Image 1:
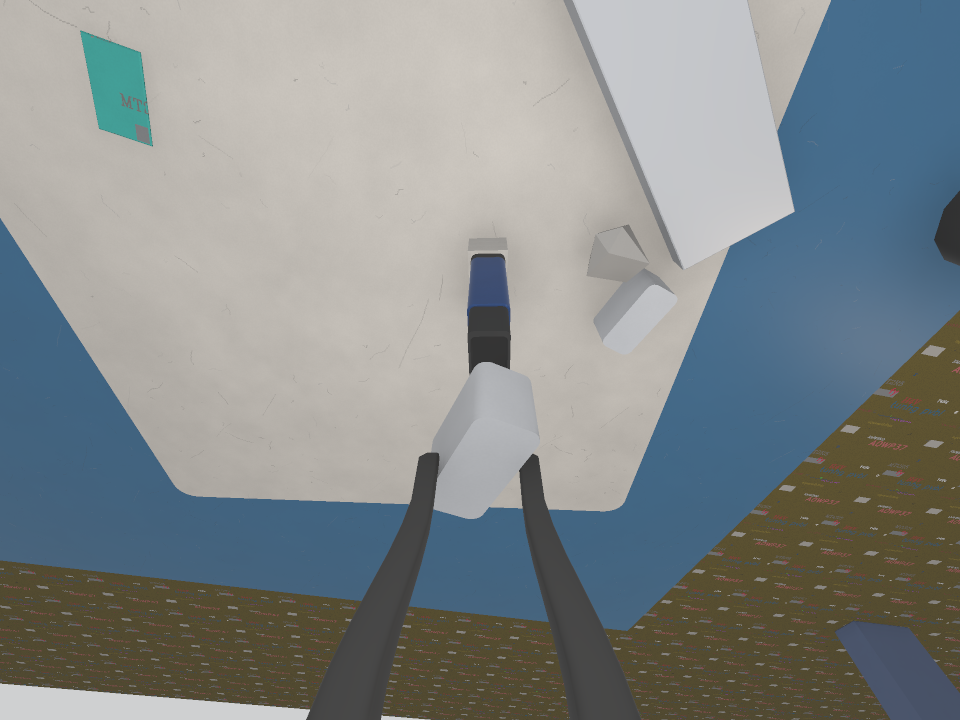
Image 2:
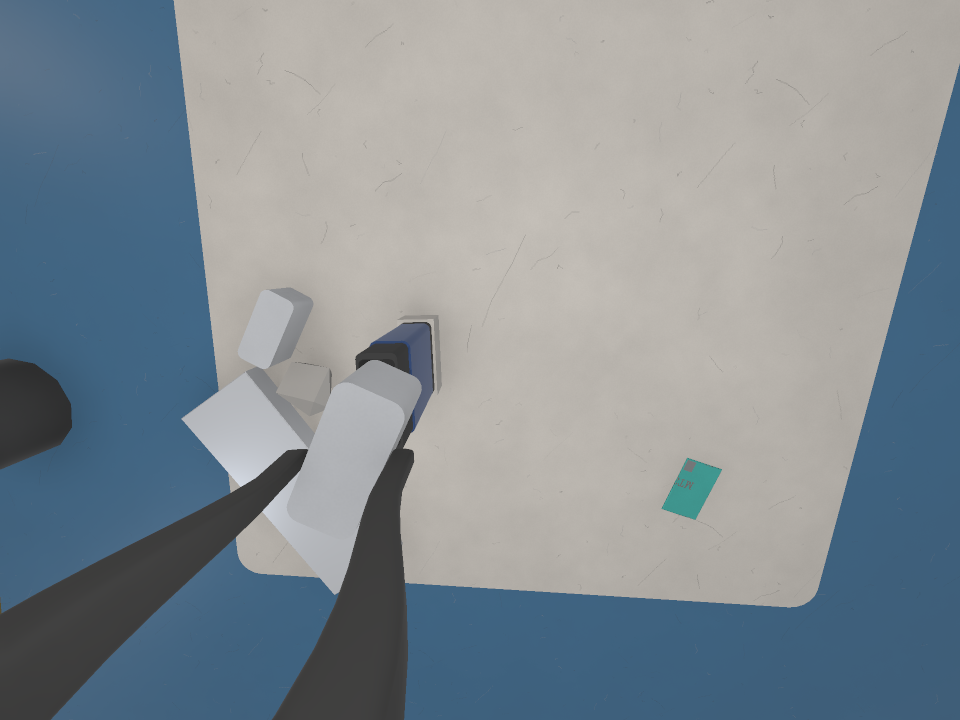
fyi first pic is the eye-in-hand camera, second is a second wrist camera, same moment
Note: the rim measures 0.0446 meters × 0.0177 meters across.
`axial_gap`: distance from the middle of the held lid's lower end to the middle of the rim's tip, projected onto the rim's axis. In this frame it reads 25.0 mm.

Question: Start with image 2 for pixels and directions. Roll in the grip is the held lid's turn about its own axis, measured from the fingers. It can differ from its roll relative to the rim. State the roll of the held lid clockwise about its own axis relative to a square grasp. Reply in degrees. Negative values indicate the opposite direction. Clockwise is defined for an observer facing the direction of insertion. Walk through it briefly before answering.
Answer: Across its leading end, its midline runs from (343, 414) to (399, 439)
Square in the fingers, that would run from (342, 427) to (402, 426)
So it's rolled about 26° clockwise
So: 26

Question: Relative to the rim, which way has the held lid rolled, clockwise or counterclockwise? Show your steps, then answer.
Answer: Across its leading end, its midline runs from (343, 414) to (399, 439)
Matched to the rim, that would run from (342, 427) to (402, 426)
So it's rolled about 26° clockwise
So: clockwise

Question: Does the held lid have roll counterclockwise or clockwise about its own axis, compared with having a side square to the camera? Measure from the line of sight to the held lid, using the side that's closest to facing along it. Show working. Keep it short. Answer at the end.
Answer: Across its leading end, its midline runs from (343, 414) to (399, 439)
Square to the camera, that would run from (346, 409) to (396, 444)
So it's rolled about 13° counterclockwise
So: counterclockwise

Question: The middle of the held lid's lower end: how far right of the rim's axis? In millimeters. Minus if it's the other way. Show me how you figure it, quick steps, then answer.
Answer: Leading end at (371, 427), rim at (379, 404)
Gap along the axis ≈ 25.0 mm
Pushed straight on, it lands at (389, 403)
Its miss has a component of 9.9 px right
Scale that way ≈ 2.31 px/mm
Offset = 9.9 / 2.31 = 4.3 mm
So: 4.3

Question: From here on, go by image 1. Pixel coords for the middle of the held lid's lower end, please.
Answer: (479, 414)

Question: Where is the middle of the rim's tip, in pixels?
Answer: (489, 374)

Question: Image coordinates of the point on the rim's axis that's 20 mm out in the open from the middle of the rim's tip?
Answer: (490, 405)

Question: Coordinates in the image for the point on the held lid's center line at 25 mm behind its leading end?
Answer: (478, 467)

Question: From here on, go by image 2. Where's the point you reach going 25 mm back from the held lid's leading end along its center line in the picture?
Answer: (346, 460)

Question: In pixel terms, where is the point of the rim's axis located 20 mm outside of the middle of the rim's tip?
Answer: (364, 422)

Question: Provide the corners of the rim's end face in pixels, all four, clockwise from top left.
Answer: (354, 353), (396, 352), (403, 451), (364, 452)

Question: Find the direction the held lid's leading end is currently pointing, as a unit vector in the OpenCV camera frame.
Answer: [0.04, -0.22, 0.98]

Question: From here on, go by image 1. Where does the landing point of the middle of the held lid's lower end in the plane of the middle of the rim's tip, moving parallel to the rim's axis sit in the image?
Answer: (479, 374)
